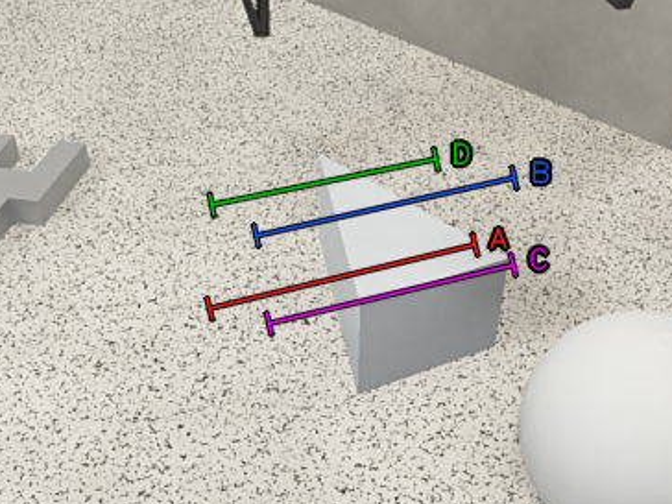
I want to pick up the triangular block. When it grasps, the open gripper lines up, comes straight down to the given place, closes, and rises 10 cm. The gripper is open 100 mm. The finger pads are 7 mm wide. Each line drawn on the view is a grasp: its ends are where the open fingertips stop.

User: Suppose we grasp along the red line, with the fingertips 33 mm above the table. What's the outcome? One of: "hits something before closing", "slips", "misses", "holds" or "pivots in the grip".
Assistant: holds
